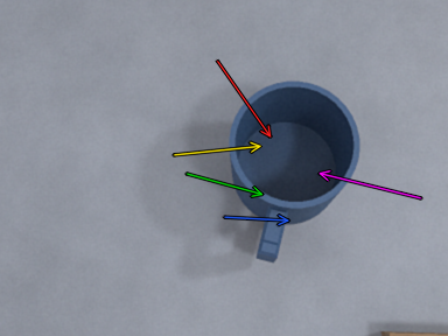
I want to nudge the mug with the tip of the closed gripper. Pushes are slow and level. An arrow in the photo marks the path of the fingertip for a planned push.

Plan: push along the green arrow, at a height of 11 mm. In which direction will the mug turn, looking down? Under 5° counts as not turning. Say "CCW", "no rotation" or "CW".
CCW
